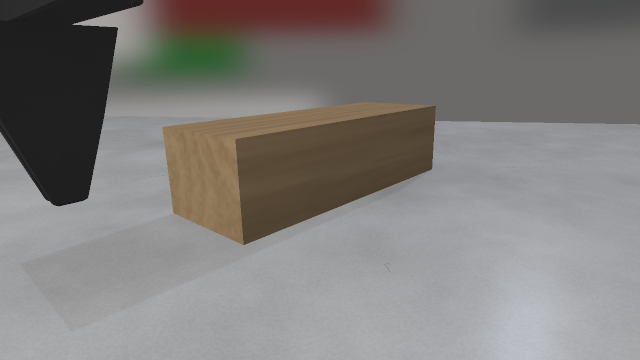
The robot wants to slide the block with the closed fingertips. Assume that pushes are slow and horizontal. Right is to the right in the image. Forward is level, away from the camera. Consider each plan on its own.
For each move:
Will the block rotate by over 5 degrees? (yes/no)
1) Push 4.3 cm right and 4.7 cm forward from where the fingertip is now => no
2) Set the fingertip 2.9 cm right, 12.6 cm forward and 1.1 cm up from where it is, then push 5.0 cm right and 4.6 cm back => no
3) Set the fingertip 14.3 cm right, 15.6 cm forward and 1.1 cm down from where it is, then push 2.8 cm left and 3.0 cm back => no
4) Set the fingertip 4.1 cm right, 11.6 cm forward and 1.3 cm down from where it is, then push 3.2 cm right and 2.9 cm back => no
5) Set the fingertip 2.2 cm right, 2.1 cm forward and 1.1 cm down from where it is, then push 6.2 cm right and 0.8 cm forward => yes
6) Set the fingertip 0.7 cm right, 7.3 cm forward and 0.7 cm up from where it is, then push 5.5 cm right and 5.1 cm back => yes
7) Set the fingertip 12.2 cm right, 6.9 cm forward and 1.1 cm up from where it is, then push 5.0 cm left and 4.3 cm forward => yes
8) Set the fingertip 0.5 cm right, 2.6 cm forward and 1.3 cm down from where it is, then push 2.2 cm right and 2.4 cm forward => no
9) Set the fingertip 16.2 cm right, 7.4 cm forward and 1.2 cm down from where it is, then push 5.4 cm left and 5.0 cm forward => yes
